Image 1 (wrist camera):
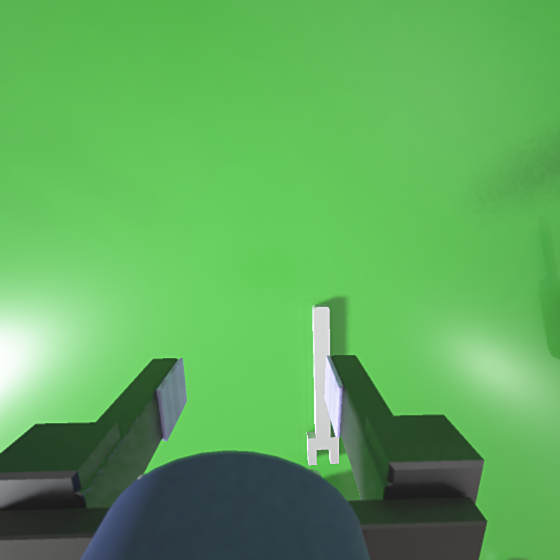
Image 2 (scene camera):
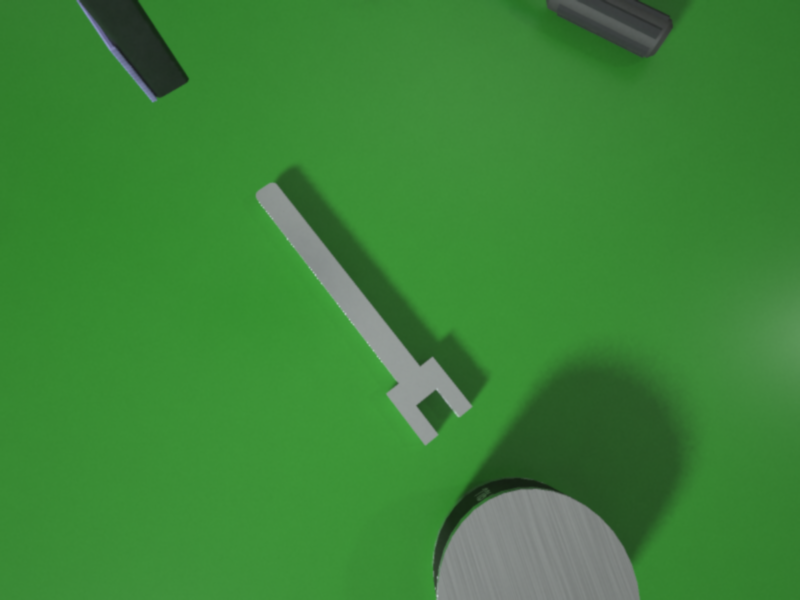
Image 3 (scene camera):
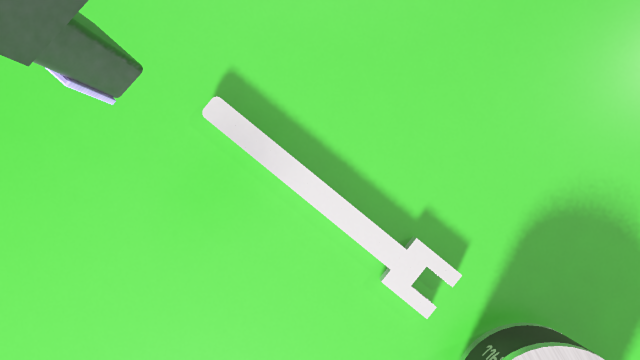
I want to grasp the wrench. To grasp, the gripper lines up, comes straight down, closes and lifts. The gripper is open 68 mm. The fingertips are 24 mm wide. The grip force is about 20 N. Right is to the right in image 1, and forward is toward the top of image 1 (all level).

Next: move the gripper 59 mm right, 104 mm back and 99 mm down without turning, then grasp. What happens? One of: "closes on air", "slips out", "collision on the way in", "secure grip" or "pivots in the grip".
closes on air
